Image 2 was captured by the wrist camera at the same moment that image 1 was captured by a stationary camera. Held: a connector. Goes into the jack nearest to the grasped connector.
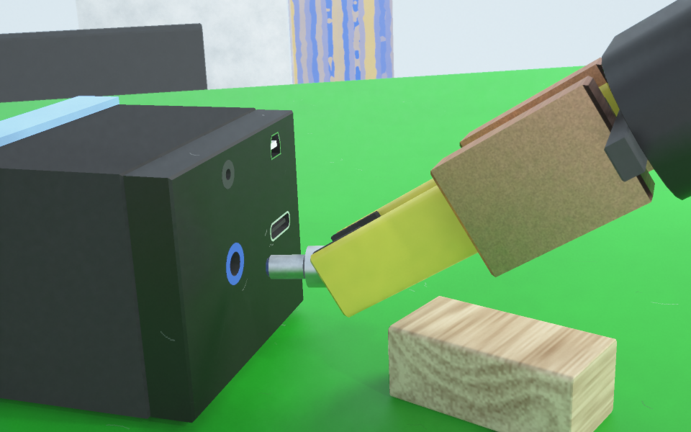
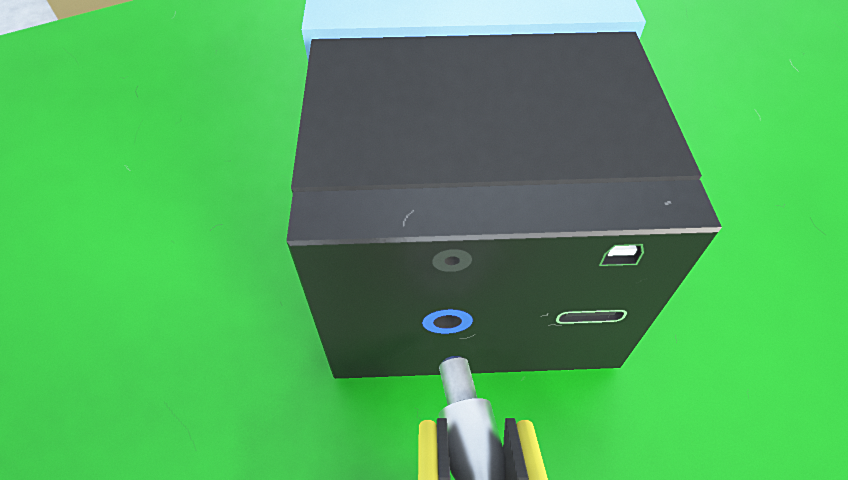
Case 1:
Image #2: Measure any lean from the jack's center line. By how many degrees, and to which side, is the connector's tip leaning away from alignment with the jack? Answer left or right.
9.0 degrees, left
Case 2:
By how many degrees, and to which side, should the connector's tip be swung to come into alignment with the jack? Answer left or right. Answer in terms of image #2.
9.0 degrees, right
